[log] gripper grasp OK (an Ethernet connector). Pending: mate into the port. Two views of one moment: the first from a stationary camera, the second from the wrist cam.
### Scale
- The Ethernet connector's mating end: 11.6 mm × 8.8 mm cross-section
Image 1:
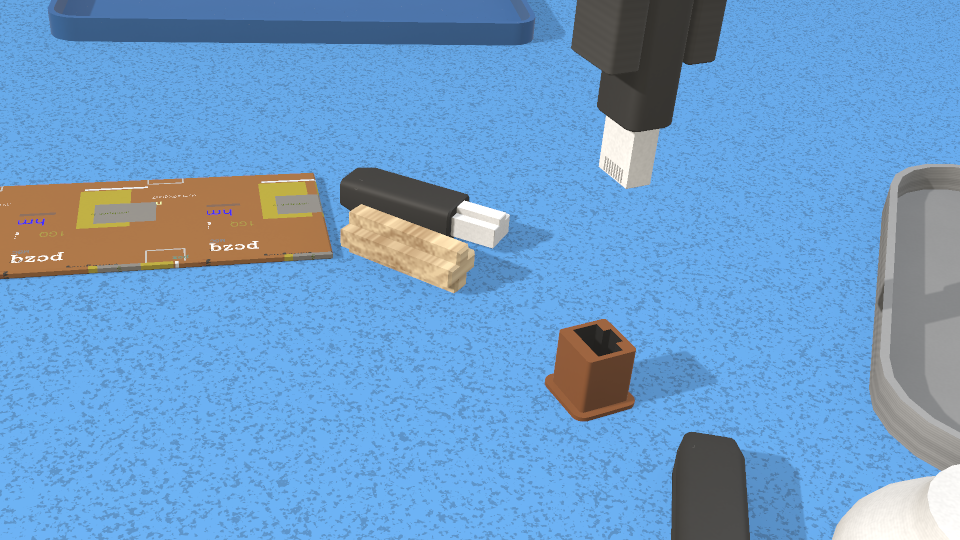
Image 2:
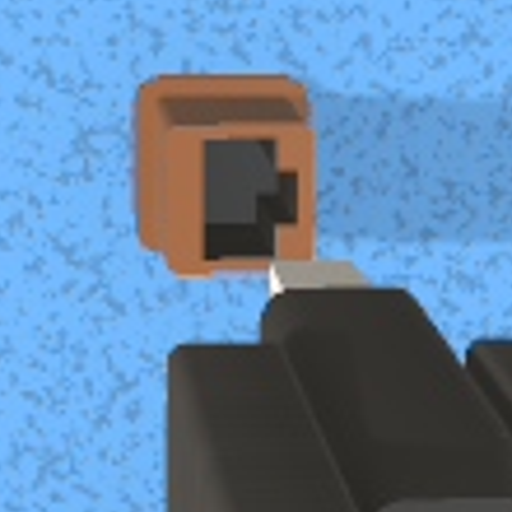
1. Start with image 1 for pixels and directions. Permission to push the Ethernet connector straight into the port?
Yes. It's lined up and straight, so push it straight in.

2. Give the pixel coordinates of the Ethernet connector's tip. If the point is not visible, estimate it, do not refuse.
(623, 176)

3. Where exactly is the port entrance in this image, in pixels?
(597, 340)

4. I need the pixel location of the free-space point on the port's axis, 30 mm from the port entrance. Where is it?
(613, 238)

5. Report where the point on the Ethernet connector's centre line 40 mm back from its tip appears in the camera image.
(650, 8)

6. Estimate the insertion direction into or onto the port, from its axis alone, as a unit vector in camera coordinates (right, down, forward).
[-0.07, 0.84, 0.53]

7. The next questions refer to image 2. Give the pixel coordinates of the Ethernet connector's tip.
(309, 331)

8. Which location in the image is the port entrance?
(239, 199)

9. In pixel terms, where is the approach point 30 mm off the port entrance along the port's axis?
(280, 276)

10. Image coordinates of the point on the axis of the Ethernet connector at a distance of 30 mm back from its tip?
(373, 456)

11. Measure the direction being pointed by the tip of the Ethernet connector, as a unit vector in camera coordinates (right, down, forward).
[0.01, -0.35, 0.94]

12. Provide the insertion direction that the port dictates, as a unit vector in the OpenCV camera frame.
[0.01, -0.35, 0.94]

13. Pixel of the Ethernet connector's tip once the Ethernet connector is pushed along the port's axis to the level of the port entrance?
(239, 199)

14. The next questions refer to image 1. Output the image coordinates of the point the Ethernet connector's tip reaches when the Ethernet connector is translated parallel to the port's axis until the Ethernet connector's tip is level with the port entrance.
(597, 340)
